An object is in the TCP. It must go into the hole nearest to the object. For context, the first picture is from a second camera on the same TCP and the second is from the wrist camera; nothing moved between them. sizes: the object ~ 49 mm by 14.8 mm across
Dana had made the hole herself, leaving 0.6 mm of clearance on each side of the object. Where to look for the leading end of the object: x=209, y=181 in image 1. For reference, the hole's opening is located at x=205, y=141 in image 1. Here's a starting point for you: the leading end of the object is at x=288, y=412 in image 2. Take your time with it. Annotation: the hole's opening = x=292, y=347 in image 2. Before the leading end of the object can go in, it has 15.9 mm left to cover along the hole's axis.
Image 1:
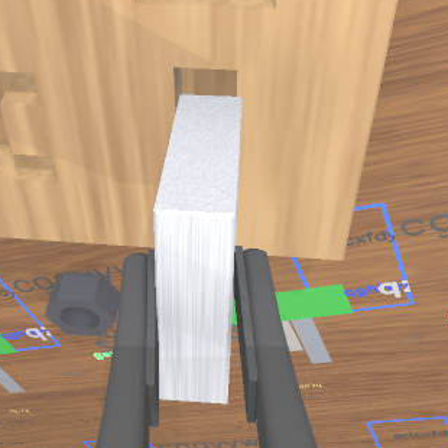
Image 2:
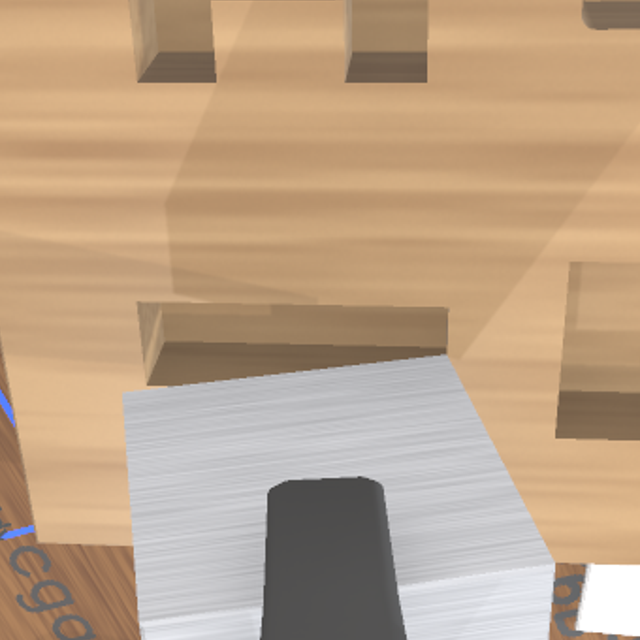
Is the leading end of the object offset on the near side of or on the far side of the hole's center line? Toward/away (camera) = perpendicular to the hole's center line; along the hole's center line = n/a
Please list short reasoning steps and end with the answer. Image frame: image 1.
Image 1: leading end at x=209, y=181, hole at x=205, y=141
Image 2: leading end at x=288, y=412, hole at x=292, y=347
Let g be the gap along the axis, d the offset away from image 1's camera, and s the offset to the right in image 1
s ≈ 2.2 mm
In image 1 it looks 10.1 mm out along the axis: 0.7 g + 0.72 d - 0.01 s = 10.1
In image 2 it looks 1.7 mm across the axis (right is positive): -0.99 d + 0.15 s = 1.7
Solving: g = 15.9 mm, d = -1.4 mm
So: near side

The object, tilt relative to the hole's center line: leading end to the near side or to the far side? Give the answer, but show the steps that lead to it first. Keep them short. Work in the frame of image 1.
Leading end at x=209, y=181
50 mm back along its center line: x=193, y=315
If it were straight, that would be at x=189, y=357
The difference has a component of 34.4 px to the near side
At about 2.59 px/mm, that's 34.4 / 2.59 = 13.3 mm
Its tail end leans asin(13.3 / 50) = 15° that way, so its leading end points to the far side
So: far side
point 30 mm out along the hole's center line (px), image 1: x=195, y=226
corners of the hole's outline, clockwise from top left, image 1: x=173, y=67, x=237, y=70, x=233, y=203, x=179, y=200
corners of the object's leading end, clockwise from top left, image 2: x=125, y=393, x=442, y=356, x=440, y=430, x=135, y=468
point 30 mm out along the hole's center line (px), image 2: x=268, y=452
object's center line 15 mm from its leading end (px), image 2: x=304, y=469
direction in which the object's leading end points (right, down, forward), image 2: [-0.17, -0.51, 0.84]
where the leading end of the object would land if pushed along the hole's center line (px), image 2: x=300, y=360
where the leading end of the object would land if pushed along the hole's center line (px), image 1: x=214, y=138
